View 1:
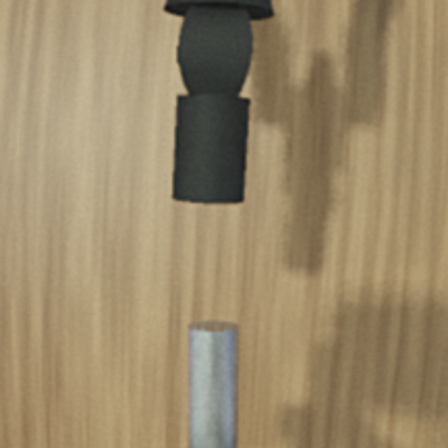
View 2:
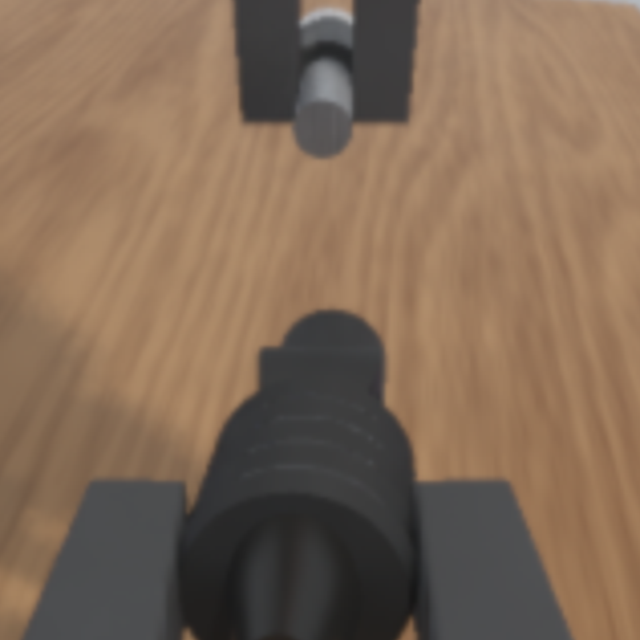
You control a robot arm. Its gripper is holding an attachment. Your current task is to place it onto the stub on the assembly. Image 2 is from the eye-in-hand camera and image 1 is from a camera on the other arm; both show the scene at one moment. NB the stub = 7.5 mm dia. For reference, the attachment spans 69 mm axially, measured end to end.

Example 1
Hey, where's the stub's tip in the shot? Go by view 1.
(213, 326)
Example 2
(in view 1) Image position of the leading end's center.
(207, 200)
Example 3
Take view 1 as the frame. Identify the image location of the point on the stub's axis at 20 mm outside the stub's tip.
(214, 185)
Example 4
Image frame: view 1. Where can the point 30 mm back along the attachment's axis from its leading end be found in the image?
(217, 30)
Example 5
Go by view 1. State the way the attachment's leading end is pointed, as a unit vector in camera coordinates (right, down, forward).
[-0.06, 0.92, 0.38]
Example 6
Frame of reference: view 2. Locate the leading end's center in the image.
(332, 360)
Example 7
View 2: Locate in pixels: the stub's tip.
(322, 129)
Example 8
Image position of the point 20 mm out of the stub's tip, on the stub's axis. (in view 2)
(319, 169)
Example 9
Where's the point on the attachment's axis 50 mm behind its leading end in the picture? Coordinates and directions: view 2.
(300, 555)
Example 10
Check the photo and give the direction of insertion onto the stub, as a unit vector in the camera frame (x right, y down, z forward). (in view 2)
[-0.01, -0.37, 0.93]
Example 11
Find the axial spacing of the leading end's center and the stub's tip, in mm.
17.4 mm
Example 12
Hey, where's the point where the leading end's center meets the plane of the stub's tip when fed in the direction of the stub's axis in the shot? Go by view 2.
(333, 308)
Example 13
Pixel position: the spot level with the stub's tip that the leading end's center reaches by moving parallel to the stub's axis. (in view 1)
(207, 298)
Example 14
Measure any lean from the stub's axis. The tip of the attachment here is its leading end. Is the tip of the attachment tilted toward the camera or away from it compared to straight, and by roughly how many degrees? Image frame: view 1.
Away from the camera, 5°
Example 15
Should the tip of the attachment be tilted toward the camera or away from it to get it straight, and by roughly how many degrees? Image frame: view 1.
Toward the camera, 5°
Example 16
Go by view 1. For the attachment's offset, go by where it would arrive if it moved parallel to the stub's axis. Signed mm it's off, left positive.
1.1 mm
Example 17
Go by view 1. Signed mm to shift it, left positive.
-1.1 mm
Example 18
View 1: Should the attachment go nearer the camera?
Yes
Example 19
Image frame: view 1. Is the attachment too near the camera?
No
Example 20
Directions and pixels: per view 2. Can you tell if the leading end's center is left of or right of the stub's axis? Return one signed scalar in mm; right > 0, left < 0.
2.4
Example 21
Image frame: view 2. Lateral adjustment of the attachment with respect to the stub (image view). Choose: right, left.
Left
